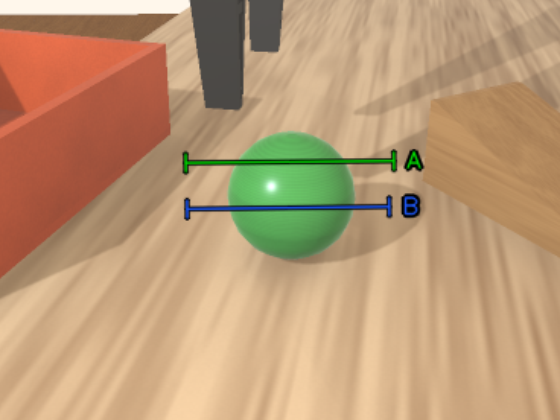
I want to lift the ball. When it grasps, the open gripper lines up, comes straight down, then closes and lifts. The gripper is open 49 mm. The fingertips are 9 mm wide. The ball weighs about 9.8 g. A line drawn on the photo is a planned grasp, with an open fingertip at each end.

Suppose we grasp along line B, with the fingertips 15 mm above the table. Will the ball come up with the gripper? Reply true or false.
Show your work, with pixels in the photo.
Open fingertips: [187, 209] and [389, 206]
Way in: clear.
The fingers overlap it by 17 mm from their tips.
Width at the pads: 30 mm
Once gripped, the pads press on it about 10° from head-on.
Weight: about 9.8 g
Center of mass: [291, 195], 5 mm horizontally from the middle of where it's gripped
The pads can hold that.
Answer: true
